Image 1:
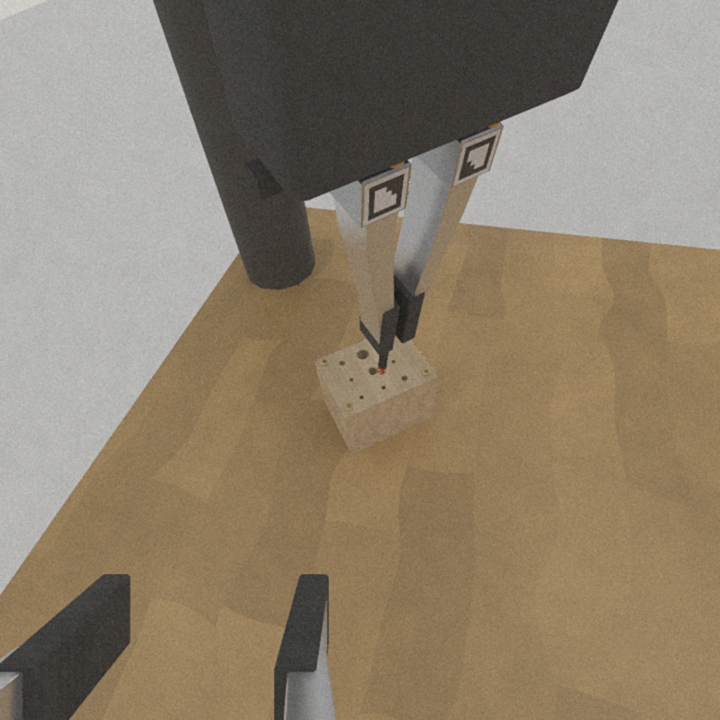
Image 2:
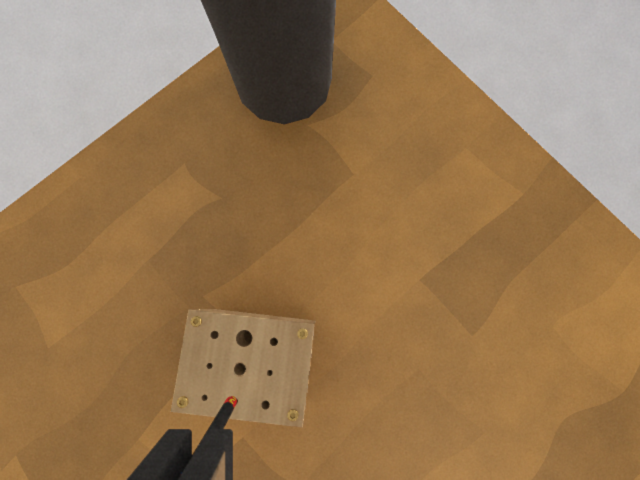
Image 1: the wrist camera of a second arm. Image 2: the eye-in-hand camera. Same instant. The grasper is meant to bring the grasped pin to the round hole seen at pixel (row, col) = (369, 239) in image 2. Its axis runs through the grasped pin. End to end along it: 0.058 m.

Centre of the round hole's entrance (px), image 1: (372, 370)
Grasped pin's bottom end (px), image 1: (381, 372)
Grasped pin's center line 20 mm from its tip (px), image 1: (383, 356)
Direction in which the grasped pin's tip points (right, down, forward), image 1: [-0.01, 0.50, 0.87]
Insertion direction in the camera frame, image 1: [0.07, 0.62, 0.78]
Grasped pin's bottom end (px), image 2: (232, 399)
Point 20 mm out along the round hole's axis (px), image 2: (230, 376)
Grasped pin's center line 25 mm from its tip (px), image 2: (217, 425)
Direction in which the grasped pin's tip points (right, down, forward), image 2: [0.00, 0.00, 1.00]
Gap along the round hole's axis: 11 mm
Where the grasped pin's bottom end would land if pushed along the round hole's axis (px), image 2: (237, 393)
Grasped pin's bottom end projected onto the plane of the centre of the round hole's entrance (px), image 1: (382, 382)
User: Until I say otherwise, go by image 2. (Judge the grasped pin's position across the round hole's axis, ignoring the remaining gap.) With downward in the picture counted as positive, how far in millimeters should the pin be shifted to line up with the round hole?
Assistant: -12 mm
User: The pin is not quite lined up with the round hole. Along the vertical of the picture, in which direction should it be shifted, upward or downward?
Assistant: Upward
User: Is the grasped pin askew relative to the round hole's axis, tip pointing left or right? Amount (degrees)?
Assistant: 0°
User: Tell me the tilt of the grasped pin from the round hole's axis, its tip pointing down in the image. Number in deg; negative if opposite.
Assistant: -10
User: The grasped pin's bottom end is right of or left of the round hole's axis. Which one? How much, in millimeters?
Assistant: 0 mm
